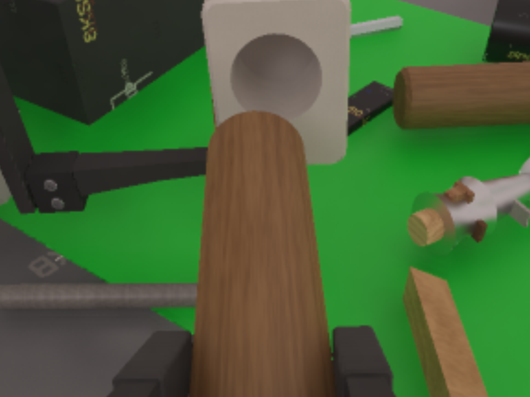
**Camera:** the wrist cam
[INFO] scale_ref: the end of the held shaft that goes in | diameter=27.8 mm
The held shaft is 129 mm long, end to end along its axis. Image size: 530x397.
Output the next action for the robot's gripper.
Tilt the held shaft's rear end 3° left, pivoting on its tip. Move the held shaft 5.3 mm right and 10.3 mm closer to the camera. Then push it straight in.
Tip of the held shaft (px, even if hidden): (256, 151)
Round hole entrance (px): (276, 79)
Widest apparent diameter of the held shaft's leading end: 82 px
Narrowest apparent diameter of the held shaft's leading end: 71 px
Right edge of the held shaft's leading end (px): (297, 152)
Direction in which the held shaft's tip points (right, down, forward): [-0.05, -0.71, 0.70]
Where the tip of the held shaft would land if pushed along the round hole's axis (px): (258, 110)
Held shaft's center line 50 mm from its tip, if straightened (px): (250, 269)
